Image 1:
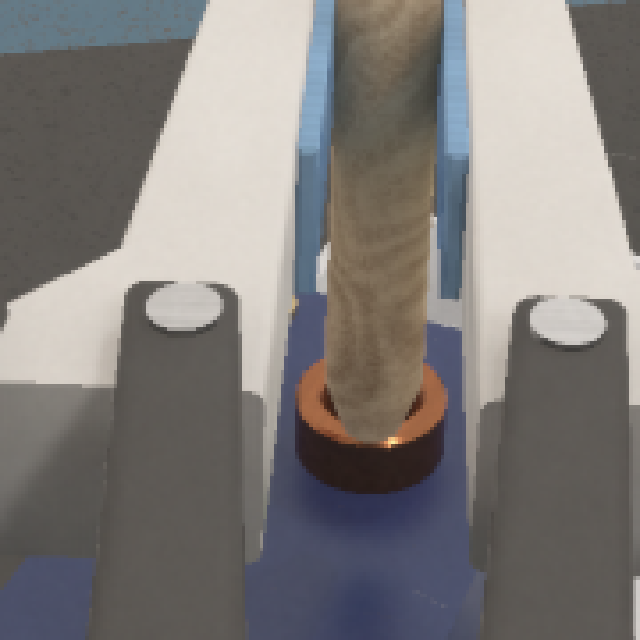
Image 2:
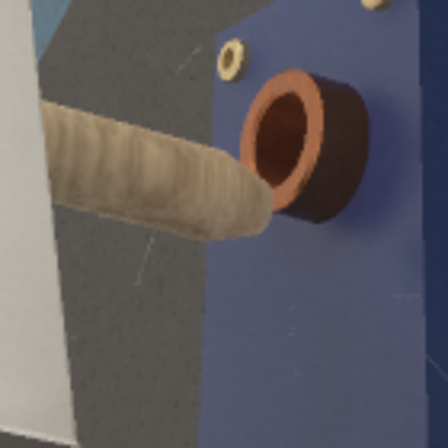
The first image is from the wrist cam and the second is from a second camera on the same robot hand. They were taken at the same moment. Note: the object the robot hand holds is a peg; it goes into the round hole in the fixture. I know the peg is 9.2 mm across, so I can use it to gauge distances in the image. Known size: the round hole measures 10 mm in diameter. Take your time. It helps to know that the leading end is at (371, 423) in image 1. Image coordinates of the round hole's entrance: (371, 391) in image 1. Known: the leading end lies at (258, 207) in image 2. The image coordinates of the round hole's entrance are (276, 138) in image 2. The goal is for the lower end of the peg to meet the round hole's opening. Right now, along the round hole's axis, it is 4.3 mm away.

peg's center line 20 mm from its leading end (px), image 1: (379, 243)
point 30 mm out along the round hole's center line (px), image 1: (382, 131)
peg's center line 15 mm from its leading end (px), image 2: (127, 173)
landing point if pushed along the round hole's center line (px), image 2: (294, 217)
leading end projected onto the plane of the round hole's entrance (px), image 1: (370, 460)
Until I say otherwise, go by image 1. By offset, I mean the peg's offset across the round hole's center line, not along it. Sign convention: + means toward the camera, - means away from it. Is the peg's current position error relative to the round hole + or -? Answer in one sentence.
The error is +.
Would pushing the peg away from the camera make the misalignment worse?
No
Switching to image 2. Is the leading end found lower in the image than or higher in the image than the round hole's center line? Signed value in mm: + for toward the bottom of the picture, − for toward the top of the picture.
7
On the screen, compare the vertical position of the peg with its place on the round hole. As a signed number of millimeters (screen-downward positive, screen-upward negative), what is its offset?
+7 mm
